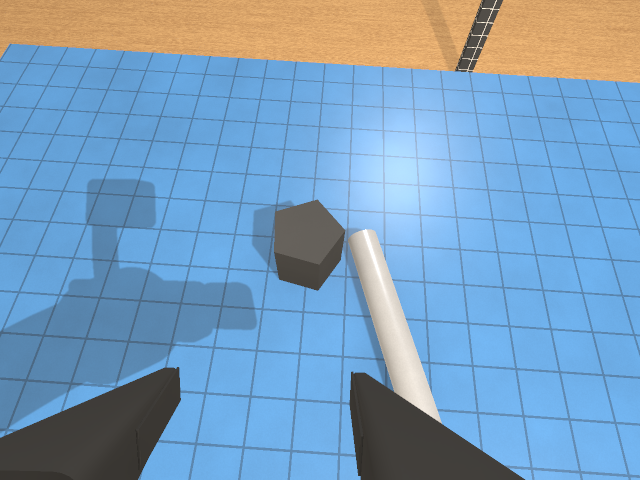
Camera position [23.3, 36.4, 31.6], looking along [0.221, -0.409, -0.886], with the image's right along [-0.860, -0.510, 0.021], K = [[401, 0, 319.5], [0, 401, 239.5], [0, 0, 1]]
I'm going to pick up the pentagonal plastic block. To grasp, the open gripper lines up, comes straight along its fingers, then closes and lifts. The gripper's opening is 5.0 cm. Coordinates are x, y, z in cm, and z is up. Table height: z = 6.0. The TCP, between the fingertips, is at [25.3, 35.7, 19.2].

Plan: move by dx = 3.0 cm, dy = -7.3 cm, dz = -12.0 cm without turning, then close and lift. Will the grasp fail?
Yes.

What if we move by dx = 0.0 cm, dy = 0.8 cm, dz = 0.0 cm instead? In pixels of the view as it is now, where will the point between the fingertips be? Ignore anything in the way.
[248, 412]

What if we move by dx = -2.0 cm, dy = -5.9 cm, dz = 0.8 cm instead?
[417, 249]

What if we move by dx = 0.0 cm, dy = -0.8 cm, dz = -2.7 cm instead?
[285, 376]
